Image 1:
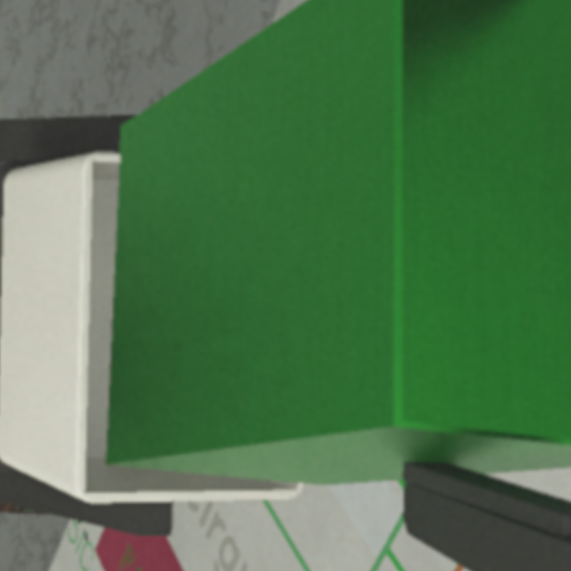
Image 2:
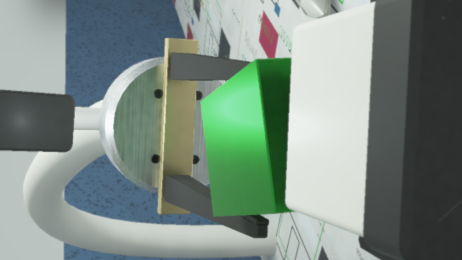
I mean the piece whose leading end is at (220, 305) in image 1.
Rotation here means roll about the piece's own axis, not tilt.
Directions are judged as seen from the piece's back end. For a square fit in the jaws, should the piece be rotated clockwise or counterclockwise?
counterclockwise

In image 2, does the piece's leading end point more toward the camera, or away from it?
toward

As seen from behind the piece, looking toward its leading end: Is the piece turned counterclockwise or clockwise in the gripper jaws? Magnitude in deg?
5.9° clockwise
